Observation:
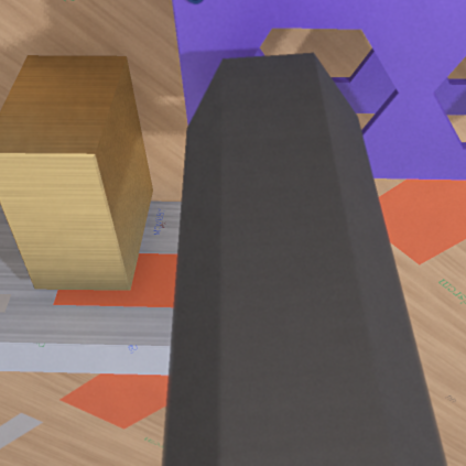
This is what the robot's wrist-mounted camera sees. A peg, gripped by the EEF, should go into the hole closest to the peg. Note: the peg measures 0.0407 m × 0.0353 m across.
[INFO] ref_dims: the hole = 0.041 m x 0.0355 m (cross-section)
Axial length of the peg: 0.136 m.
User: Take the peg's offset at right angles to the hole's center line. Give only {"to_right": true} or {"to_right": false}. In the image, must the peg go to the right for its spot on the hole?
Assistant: {"to_right": true}
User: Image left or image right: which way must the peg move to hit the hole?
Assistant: Image right
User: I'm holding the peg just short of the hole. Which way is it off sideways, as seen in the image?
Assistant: Left.
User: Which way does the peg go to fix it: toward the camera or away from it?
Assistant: Toward the camera, 2 mm.
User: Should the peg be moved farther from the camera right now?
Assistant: No
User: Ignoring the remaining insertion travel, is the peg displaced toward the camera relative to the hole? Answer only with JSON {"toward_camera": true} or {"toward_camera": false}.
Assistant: {"toward_camera": false}
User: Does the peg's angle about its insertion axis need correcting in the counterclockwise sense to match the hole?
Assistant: No.
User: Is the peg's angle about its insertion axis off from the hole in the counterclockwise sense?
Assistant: Yes.
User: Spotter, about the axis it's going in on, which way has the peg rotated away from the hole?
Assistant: Counterclockwise
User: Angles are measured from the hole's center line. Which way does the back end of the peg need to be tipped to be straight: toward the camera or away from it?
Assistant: The back end needs to be tipped away from the camera.
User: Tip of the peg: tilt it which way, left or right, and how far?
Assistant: 5° to the right
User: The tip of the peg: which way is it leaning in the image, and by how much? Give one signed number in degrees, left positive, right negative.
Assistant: 5°
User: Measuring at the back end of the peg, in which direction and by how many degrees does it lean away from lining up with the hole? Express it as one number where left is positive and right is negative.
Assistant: -5°
